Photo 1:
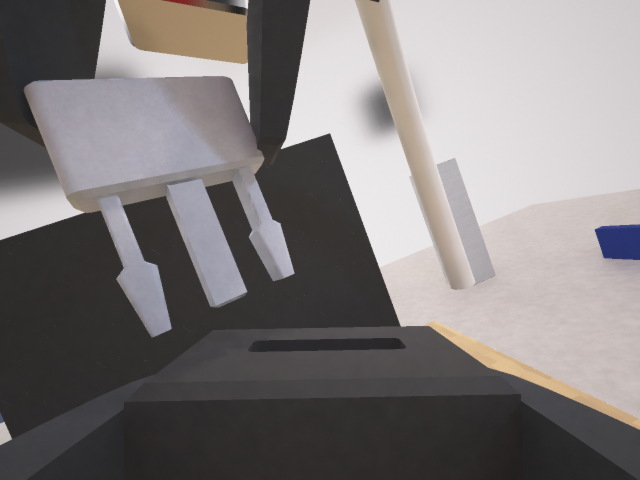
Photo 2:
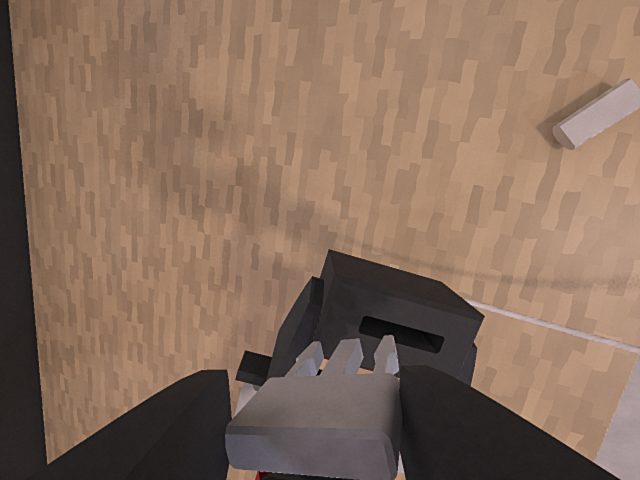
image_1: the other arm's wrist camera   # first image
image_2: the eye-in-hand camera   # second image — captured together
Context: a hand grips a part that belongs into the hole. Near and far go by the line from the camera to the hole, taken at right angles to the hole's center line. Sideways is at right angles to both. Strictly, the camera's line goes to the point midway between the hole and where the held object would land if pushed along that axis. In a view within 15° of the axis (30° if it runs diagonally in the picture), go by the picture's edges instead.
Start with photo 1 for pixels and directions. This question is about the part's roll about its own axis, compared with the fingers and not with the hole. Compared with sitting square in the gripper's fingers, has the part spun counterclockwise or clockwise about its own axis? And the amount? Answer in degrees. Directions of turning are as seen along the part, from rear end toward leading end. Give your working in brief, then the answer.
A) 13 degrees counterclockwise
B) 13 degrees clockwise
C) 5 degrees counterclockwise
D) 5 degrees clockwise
Across its leading end, its midline runs from [151, 336] to [289, 274]
Square in the fingers, that would run from [154, 334] to [293, 273]
So it's rolled about 13° counterclockwise
Answer: A
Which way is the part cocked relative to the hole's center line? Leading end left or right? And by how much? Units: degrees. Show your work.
Leading end at [229, 301]
30 mm back along its center line: [169, 153]
If it were straight, that would be at [227, 142]
The difference has a component of 60.2 px left
At about 5.56 px/mm, that's 60.2 / 5.56 = 10.8 mm
Its rear end leans asin(10.8 / 30) = 21° that way, so its leading end points right
Answer: 21 degrees right
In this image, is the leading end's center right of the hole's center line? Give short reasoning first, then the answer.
Leading end at [229, 301], hole at [326, 344]
Gap along the axis ≈ 9.6 mm
Pushed straight in, it lands at [229, 353]
Its miss has a component of 97.0 px left
Scale that way ≈ 5.26 px/mm
Offset = 97.0 / 5.26 = 18.4 mm
Answer: No
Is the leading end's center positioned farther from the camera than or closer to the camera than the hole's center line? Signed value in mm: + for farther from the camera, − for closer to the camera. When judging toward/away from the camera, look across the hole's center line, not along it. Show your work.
Photo 1: leading end at [229, 301], hole at [326, 344]
Photo 2: leading end at [352, 347], hole at [401, 334]
Let g be the gap along the axis, d the offset away from photo 1's camera, and s the offset to the right in photo 1
s ≈ -18.4 mm
In photo 1 it looks 7.7 mm out along the axis: 0.95 g + 0.3 d + 0.05 s = 7.7
In photo 2 it looks -3.4 mm out along the axis: 0.55 g - 0.65 d + 0.53 s = -3.4
Solving: g = 9.6 mm, d = -1.7 mm
Answer: -1.7
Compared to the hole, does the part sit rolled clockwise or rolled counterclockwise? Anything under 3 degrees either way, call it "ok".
Counterclockwise
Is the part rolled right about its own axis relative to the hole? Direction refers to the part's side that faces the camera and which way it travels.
Yes
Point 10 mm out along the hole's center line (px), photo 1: [325, 294]
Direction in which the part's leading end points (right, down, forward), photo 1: [0.38, 0.93, -0.01]
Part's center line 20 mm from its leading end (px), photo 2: [334, 383]
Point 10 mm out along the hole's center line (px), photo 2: [411, 351]
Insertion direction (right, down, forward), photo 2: [-0.03, -0.20, 0.98]
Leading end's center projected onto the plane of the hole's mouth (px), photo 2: [348, 332]
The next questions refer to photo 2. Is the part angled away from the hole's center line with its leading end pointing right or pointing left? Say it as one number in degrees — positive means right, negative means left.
17
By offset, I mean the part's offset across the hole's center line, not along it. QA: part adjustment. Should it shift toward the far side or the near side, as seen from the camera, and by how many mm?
Far side, 8.2 mm
